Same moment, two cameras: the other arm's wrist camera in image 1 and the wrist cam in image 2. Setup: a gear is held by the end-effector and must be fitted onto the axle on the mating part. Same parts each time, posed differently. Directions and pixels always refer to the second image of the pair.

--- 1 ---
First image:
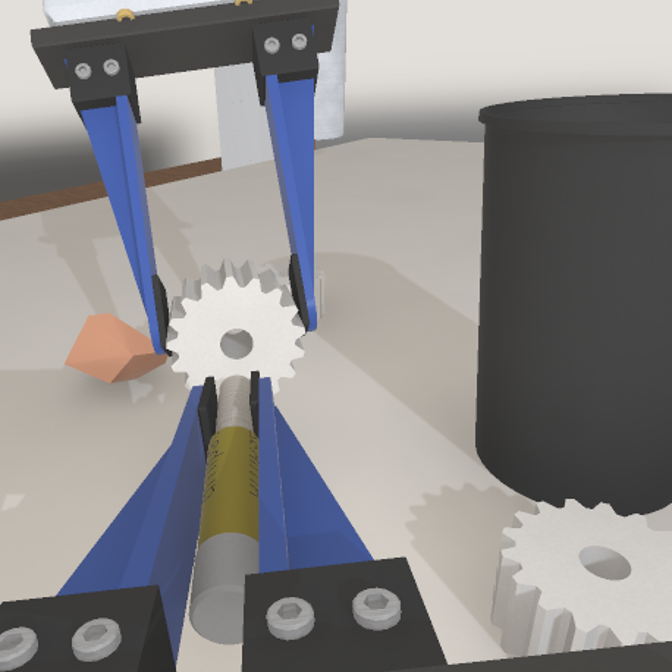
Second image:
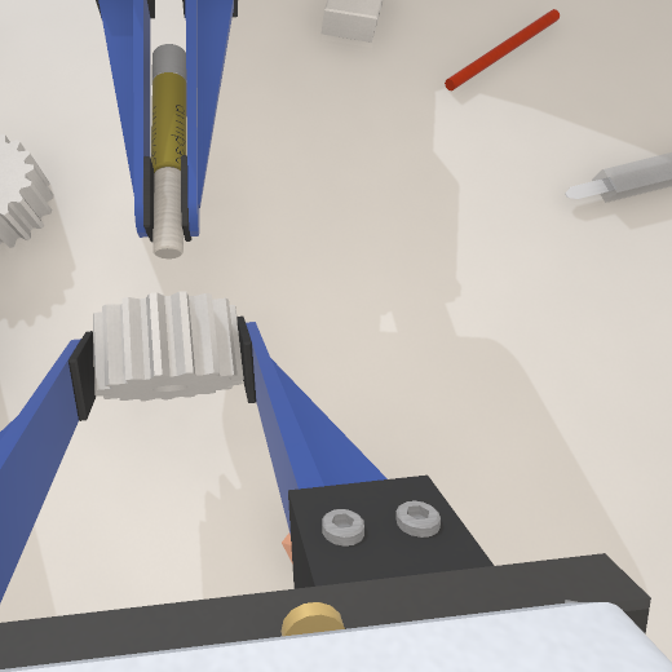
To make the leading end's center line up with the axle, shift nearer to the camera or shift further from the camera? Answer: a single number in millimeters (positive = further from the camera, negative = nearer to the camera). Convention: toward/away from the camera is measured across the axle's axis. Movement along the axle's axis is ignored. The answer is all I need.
3.8

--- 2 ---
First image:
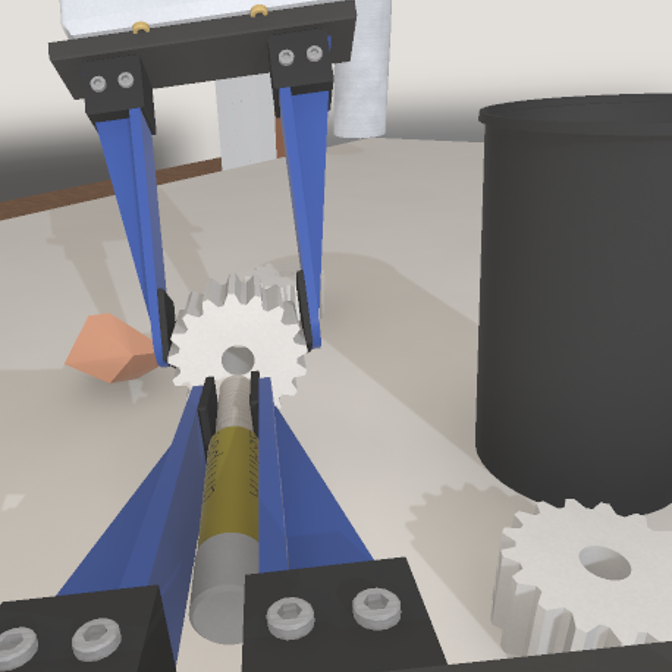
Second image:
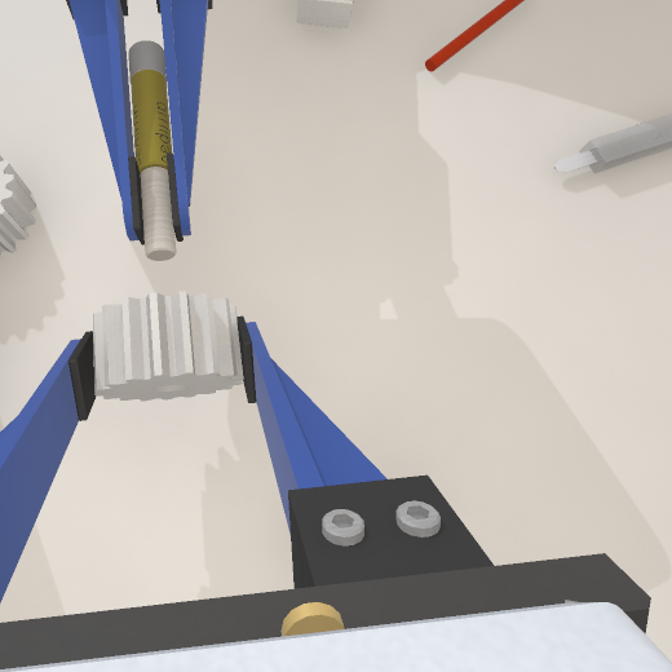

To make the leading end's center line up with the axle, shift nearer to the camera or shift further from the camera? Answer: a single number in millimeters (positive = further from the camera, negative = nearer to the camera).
0.0

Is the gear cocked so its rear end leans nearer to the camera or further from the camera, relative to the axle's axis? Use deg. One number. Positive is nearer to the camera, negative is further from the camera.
0

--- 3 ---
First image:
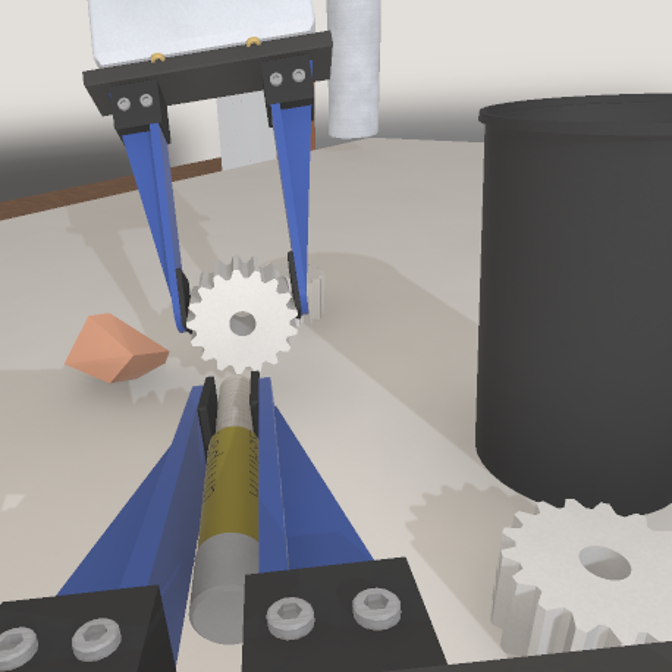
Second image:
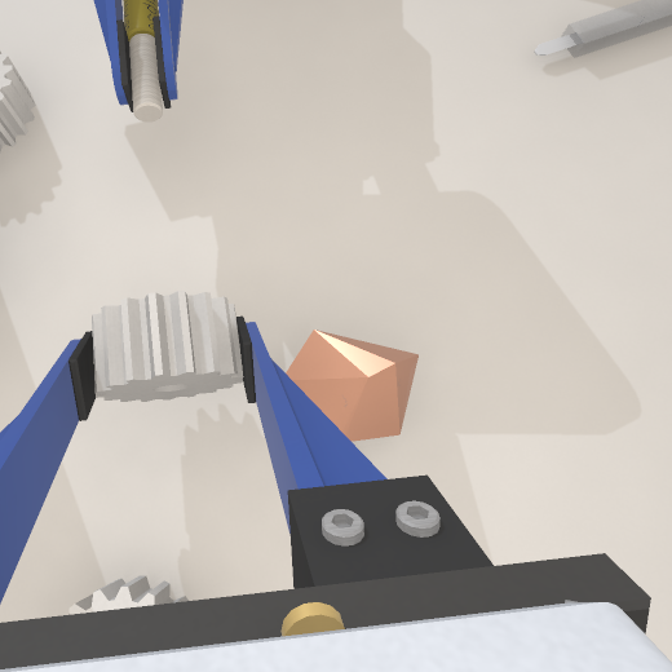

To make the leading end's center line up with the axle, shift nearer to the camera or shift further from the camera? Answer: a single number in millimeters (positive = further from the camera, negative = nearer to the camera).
-5.4

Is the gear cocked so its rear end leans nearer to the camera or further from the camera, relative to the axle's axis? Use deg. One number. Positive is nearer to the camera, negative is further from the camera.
0
